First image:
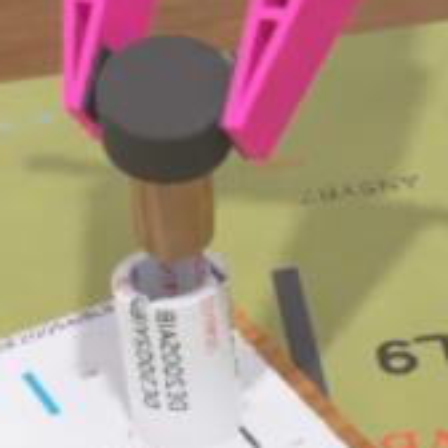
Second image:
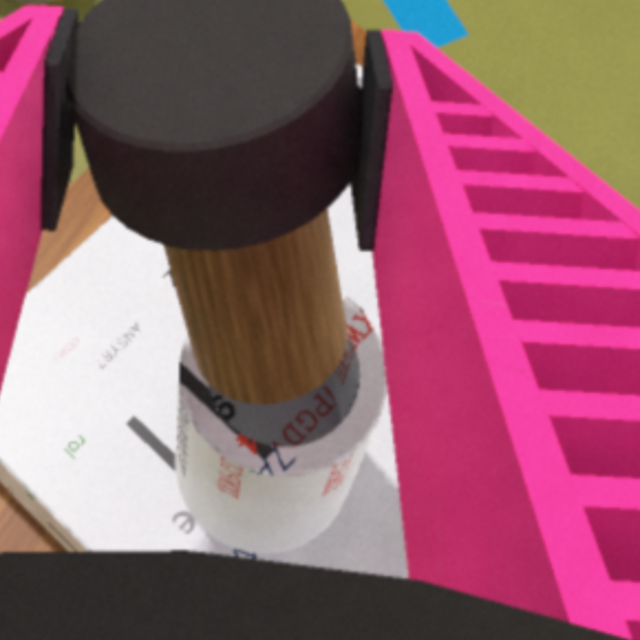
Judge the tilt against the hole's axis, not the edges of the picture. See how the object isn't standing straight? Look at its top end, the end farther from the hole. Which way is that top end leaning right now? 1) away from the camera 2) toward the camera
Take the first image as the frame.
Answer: 2
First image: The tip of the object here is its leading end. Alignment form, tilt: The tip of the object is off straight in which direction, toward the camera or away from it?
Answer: The tip is off straight by 21° away from the camera.
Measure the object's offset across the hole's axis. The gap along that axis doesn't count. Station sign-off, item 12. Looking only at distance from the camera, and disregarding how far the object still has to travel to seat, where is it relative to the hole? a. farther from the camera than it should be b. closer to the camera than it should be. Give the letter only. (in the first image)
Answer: b
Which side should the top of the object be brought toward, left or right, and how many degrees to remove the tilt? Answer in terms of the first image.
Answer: Left, 3°
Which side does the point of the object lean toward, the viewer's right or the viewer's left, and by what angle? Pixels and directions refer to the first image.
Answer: The viewer's left, 3°
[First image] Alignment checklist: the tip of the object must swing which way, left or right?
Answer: right
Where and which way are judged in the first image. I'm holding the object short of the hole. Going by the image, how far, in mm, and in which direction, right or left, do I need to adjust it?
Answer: 2.3 mm, left
